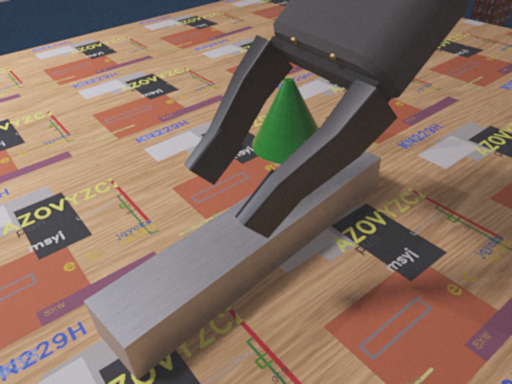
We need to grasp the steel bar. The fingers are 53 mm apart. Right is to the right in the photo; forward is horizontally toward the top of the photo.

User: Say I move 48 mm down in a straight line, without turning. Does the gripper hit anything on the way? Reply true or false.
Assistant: true
